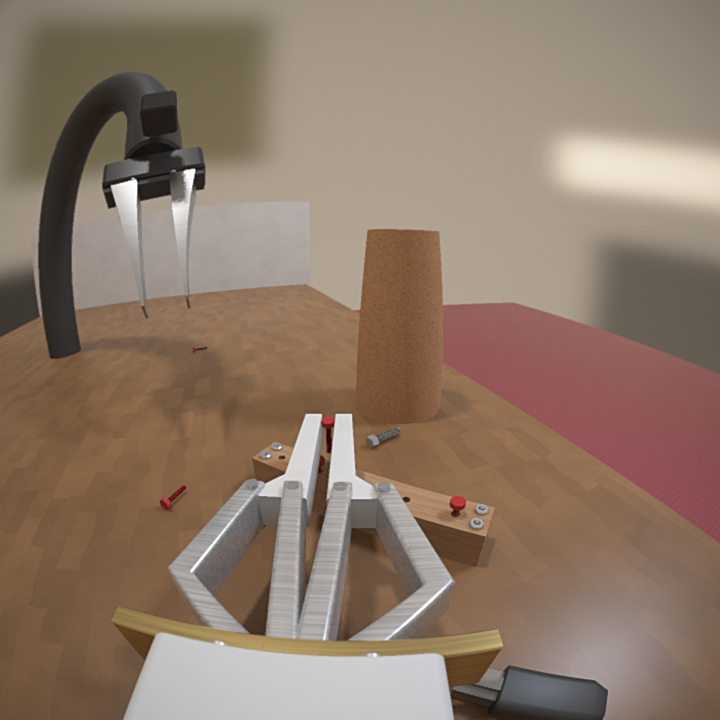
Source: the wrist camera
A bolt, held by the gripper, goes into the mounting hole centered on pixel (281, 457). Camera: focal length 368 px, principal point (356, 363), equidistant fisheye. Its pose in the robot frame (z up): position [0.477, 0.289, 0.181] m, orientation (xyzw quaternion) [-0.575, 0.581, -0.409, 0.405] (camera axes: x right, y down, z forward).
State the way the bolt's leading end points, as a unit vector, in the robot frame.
[0.00, 0.00, -1.00]
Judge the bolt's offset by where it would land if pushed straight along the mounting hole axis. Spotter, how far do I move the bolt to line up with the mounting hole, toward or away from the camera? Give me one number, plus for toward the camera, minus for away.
-8 mm
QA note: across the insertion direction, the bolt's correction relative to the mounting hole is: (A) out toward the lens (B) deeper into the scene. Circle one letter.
B
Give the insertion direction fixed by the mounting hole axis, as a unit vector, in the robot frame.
[0.00, 0.00, -1.00]
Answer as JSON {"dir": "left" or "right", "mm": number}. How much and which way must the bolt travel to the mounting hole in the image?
{"dir": "left", "mm": 25}
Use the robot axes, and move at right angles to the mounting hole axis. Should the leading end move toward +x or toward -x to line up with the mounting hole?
+x
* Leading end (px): (329, 452)
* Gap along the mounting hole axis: 7 mm
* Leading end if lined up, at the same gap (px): (280, 447)
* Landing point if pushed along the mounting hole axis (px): (329, 462)
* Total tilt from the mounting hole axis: 0.1°
